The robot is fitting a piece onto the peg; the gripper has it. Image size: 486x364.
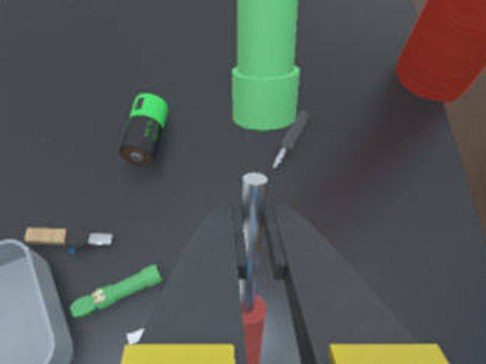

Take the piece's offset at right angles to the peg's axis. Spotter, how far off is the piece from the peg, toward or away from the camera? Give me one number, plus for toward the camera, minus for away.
-9 mm

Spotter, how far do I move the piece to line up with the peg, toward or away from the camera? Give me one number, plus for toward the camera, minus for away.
+9 mm

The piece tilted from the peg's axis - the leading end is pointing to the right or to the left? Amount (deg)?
3° right

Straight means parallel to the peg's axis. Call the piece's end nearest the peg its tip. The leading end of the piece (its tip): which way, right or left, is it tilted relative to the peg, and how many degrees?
Right, 3°
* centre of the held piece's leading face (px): [263, 118]
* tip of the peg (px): [255, 178]
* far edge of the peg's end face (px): [255, 173]
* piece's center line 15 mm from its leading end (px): [265, 55]
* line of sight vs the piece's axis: 69°
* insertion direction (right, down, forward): [-0.01, 0.81, 0.58]
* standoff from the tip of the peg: 13 mm
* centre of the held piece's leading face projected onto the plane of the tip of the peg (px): [260, 163]
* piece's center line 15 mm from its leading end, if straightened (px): [269, 55]
